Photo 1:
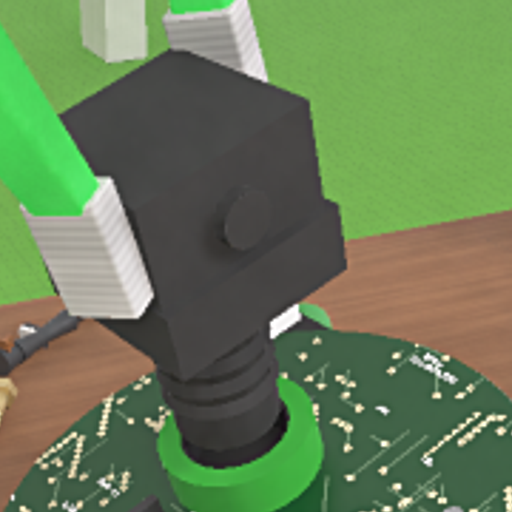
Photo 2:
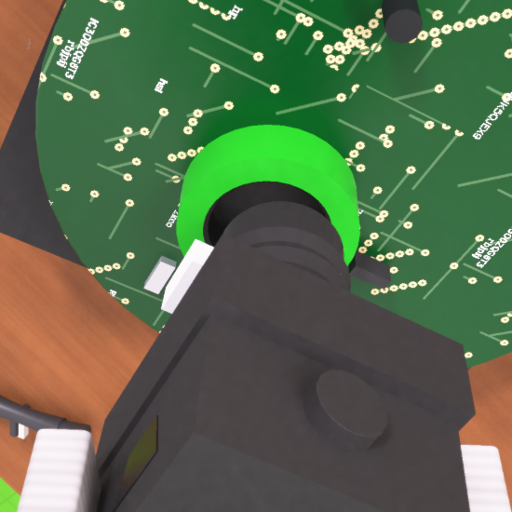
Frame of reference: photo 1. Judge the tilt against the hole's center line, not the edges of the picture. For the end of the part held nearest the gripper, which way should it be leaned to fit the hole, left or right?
left
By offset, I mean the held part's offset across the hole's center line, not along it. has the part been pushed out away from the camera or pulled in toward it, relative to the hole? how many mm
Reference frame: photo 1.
pulled in toward the camera, 4 mm
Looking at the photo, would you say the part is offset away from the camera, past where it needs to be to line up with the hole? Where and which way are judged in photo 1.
No
